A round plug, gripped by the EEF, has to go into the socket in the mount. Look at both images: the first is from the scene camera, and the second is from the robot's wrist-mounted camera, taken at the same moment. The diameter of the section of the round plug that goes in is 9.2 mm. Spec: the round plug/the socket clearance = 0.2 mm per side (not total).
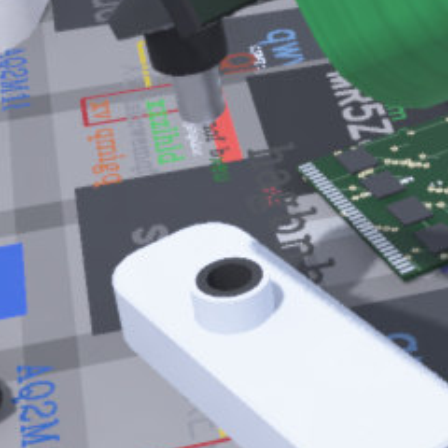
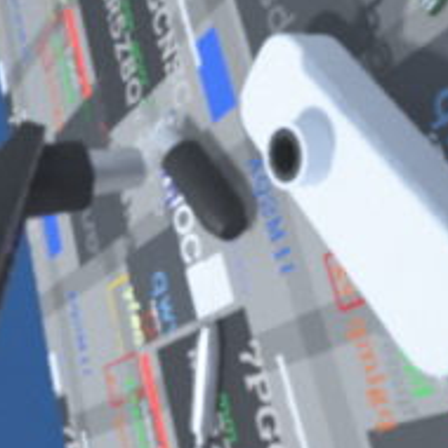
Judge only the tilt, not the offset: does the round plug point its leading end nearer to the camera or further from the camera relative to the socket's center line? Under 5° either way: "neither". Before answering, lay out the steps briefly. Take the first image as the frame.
Leading end at (204, 115)
10 mm back along its center line: (193, 72)
If it were straight, that would be at (197, 71)
The difference has a component of 0.9 px nearer to the camera
At about 2.5 px/mm, that's 0.9 / 2.5 = 0.4 mm
Its rear end leans asin(0.4 / 10) = 2° that way, so its leading end points further from the camera
So: neither
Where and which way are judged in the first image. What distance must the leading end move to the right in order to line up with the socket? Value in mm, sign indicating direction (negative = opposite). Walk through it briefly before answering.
Leading end at (204, 115), socket at (229, 277)
Gap along the axis ≈ 39.6 mm
Pushed straight in, it lands at (229, 277)
Its miss has a component of 0.3 px to the left
Scale that way ≈ 4.85 px/mm
Offset = 0.3 / 4.85 = 0.1 mm
So: 0.1
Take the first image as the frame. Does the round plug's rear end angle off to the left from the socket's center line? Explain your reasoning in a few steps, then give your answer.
Leading end at (204, 115)
10 mm back along its center line: (193, 72)
If it were straight, that would be at (197, 71)
The difference has a component of 3.5 px to the left
At about 5.3 px/mm, that's 3.5 / 5.3 = 0.7 mm
Its rear end leans asin(0.7 / 10) = 4° that way, so its leading end points to the right
So: yes
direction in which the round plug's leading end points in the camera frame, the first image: [0.08, 0.80, 0.60]
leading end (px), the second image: (141, 166)
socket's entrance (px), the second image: (284, 154)
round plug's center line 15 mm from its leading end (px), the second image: (75, 175)
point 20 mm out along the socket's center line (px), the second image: (217, 160)
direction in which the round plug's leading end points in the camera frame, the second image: [0.80, -0.06, 0.59]
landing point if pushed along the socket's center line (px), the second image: (284, 155)
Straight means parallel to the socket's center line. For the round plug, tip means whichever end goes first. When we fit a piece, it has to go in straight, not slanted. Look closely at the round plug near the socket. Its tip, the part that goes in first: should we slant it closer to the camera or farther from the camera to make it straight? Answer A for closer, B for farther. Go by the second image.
B
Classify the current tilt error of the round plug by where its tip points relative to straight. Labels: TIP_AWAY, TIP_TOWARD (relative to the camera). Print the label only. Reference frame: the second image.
TIP_TOWARD
